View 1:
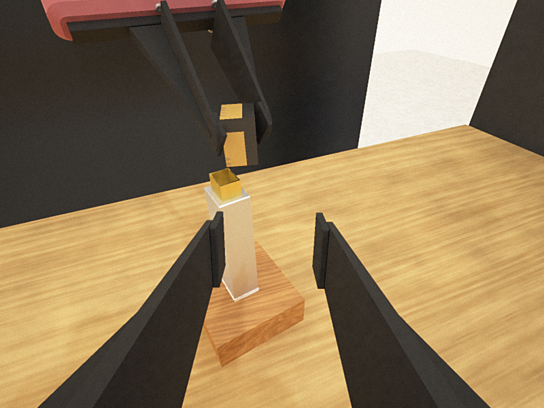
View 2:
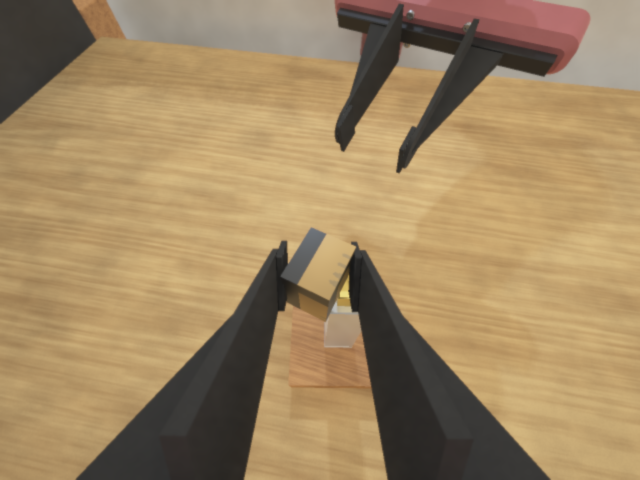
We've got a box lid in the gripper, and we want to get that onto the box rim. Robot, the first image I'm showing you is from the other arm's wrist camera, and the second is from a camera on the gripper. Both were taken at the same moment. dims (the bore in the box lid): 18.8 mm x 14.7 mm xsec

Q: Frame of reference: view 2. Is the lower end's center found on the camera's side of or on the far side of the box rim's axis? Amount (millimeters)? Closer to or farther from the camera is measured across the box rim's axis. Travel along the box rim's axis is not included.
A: Camera's side, 8.7 mm
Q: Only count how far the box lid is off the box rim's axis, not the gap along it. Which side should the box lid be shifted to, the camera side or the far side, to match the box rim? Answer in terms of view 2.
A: The far side, 8.7 mm.
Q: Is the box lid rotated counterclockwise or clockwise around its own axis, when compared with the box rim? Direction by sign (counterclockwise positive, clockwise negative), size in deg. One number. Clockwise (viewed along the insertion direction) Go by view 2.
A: -26.0
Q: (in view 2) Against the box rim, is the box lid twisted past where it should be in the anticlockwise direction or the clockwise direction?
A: clockwise
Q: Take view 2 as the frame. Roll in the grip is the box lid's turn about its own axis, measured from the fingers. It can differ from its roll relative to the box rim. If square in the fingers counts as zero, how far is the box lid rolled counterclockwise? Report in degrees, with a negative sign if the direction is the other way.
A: -26.0
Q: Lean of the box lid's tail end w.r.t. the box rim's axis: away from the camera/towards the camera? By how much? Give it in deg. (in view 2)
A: 0.0 degrees
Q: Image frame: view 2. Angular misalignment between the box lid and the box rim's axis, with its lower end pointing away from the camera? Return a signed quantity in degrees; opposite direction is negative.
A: 0.0
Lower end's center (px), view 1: (242, 156)
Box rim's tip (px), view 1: (224, 176)
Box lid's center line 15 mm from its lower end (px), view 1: (239, 133)
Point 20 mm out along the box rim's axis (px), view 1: (219, 145)
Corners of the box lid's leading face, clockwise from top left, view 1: (227, 149), (256, 147), (258, 164), (226, 167)
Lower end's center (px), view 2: (318, 289)
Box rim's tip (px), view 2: (351, 281)
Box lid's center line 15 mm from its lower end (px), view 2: (318, 276)
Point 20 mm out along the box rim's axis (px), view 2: (356, 263)
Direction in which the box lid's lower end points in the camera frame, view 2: [-0.02, 0.51, 0.86]
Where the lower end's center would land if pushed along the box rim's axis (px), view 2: (318, 294)
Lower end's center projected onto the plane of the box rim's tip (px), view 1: (243, 165)
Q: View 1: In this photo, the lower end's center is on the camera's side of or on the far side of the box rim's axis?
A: Far side
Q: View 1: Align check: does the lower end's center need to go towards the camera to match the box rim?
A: Yes
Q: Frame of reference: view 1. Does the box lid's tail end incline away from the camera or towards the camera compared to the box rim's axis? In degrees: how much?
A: Towards, 0.2 degrees
